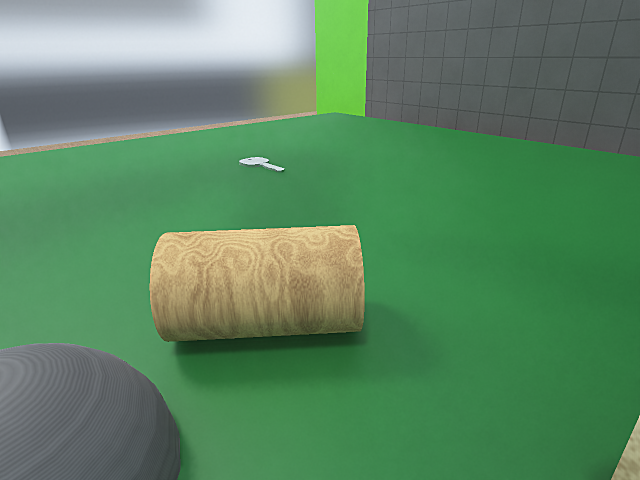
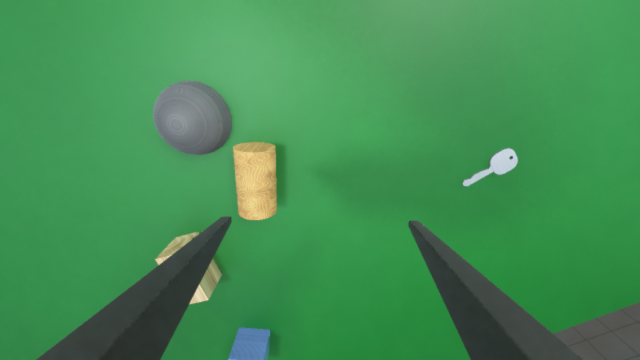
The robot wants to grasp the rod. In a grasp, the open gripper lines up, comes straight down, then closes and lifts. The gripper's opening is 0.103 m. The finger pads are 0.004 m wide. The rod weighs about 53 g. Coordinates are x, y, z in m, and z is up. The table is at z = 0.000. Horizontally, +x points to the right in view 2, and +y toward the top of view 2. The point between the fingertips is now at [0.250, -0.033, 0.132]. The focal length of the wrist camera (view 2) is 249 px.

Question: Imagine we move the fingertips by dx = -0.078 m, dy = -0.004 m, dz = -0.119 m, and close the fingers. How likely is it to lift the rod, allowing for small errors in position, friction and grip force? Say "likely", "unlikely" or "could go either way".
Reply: likely

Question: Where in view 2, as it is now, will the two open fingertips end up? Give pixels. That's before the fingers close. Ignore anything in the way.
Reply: [196, 163] and [295, 165]

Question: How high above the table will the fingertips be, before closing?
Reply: 0.013 m
